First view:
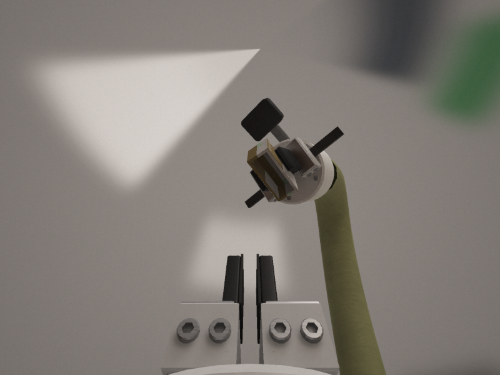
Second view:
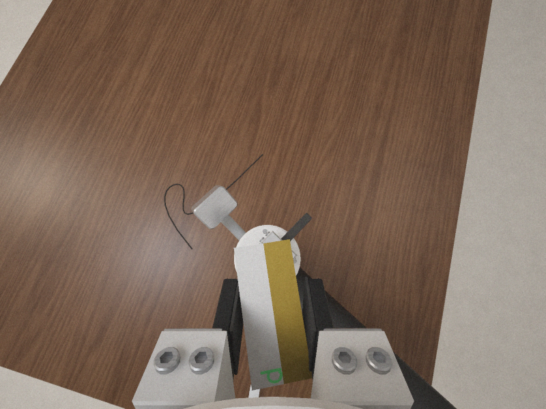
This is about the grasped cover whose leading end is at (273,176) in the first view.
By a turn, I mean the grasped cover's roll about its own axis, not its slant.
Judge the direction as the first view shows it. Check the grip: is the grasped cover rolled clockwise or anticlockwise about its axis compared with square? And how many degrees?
8.8° clockwise

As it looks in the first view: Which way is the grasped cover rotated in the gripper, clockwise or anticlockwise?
clockwise

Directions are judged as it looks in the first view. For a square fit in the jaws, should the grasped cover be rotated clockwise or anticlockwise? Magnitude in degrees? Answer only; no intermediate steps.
8.8° anticlockwise
